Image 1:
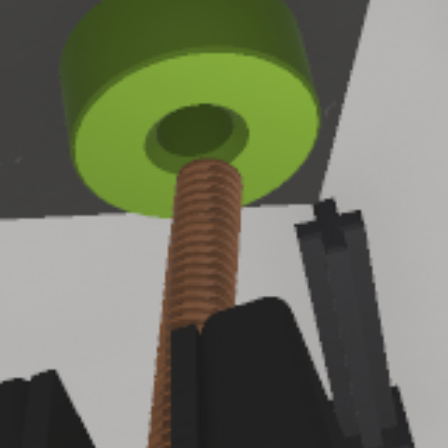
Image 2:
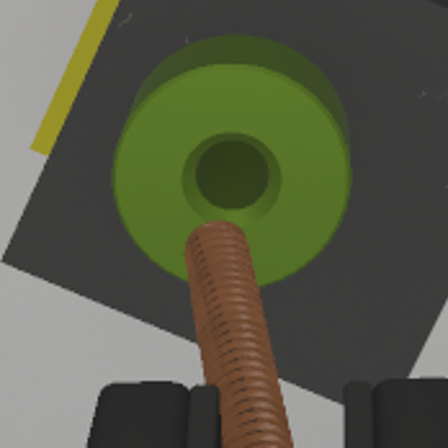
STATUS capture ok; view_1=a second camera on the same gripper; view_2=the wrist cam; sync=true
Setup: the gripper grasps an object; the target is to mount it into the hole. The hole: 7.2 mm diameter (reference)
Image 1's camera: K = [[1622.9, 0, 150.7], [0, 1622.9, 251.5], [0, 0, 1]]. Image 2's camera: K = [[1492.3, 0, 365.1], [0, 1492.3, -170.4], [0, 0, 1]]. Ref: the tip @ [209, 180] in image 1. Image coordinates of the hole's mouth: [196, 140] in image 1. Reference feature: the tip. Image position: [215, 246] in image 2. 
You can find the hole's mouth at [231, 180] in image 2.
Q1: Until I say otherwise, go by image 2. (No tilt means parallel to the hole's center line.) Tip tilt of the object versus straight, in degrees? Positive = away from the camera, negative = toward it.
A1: -8°
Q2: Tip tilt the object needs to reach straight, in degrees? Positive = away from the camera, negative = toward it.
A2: +8°
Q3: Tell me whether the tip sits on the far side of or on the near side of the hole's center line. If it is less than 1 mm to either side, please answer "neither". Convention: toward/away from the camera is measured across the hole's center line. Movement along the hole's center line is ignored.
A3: Far side
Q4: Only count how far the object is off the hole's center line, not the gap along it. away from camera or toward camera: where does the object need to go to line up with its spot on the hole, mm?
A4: toward camera, 3 mm
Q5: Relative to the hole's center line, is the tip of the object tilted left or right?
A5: Left
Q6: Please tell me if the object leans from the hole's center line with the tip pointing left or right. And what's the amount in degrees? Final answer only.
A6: Left, 11°
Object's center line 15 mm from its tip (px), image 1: [198, 309]
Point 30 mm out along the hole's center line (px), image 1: [253, 417]
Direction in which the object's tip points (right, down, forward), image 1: [0.09, -0.73, 0.68]
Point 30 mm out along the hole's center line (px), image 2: [209, 328]
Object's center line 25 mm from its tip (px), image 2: [251, 430]
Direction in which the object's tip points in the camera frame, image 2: [-0.20, -0.31, 0.93]
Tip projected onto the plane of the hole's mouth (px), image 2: [221, 212]
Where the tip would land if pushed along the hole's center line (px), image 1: [196, 115]
